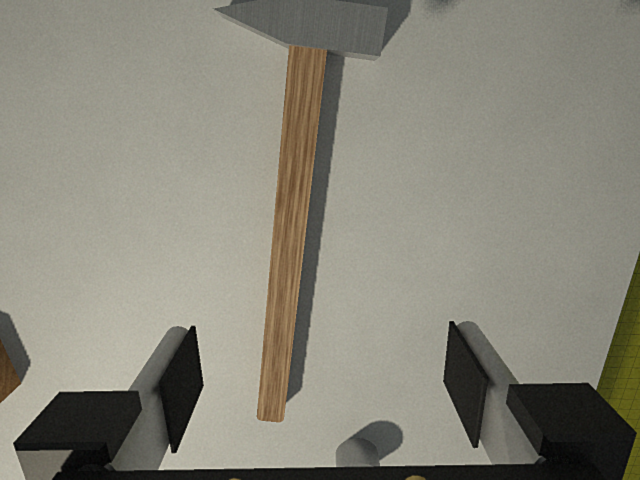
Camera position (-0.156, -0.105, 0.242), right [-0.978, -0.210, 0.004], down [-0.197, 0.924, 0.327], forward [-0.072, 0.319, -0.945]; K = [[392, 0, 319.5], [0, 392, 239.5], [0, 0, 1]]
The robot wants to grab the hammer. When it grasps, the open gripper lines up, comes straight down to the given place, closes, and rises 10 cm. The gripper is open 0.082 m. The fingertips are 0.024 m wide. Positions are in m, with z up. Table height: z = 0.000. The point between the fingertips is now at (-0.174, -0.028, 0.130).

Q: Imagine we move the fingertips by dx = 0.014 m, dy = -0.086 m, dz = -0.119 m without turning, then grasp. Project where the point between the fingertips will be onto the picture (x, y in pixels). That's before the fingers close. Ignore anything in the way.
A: (328, 89)

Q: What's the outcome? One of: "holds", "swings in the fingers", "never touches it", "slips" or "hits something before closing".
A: holds

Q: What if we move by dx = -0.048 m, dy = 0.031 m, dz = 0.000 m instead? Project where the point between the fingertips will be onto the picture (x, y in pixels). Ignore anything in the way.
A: (433, 447)

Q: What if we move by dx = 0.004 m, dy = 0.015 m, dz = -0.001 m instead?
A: (303, 386)
